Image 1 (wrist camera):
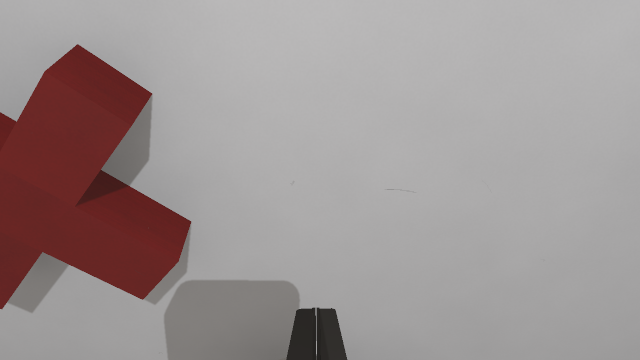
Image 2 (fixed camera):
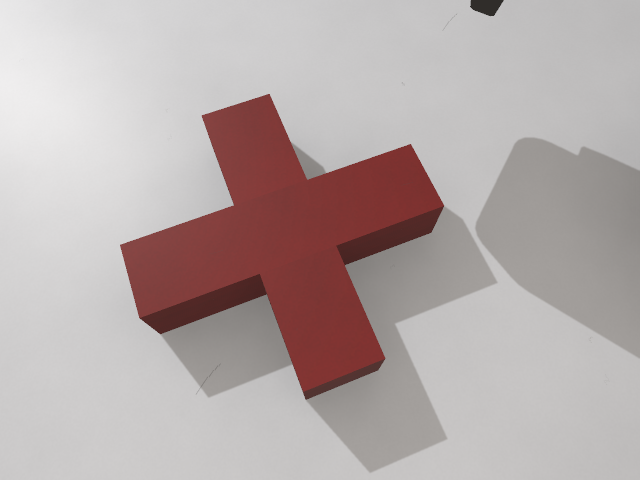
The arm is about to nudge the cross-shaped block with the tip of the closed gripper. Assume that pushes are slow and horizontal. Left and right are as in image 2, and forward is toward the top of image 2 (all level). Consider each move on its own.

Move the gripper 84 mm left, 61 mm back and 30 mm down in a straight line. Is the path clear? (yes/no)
no

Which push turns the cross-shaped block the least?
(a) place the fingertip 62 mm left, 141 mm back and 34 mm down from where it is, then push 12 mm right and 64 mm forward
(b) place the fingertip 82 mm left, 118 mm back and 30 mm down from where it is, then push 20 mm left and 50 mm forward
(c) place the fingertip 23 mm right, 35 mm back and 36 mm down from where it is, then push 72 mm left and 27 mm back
(c)

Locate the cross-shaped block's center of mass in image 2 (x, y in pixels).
(286, 238)

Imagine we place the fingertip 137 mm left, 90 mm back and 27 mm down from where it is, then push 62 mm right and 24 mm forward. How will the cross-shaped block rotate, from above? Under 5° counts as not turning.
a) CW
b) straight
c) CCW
a

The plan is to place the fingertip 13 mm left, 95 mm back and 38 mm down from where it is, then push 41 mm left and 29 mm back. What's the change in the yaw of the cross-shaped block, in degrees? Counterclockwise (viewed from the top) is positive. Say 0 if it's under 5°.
-23

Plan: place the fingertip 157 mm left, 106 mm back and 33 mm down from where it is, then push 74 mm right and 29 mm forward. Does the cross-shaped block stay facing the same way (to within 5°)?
Yes

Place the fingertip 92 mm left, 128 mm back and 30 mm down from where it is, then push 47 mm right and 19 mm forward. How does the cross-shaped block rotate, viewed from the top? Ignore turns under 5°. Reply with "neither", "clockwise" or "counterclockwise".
counterclockwise

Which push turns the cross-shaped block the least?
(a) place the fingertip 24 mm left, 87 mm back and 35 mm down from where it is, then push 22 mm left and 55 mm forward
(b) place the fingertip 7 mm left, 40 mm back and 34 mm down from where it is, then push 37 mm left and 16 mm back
(b)

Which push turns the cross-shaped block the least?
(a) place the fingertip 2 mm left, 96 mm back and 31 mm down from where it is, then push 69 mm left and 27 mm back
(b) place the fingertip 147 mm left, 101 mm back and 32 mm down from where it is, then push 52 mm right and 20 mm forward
(b)

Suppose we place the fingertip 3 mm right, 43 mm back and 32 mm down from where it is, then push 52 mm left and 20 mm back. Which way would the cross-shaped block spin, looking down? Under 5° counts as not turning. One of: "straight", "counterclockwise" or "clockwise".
straight

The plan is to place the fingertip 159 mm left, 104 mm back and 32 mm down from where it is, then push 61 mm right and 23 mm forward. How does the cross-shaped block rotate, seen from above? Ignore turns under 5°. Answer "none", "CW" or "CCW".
none
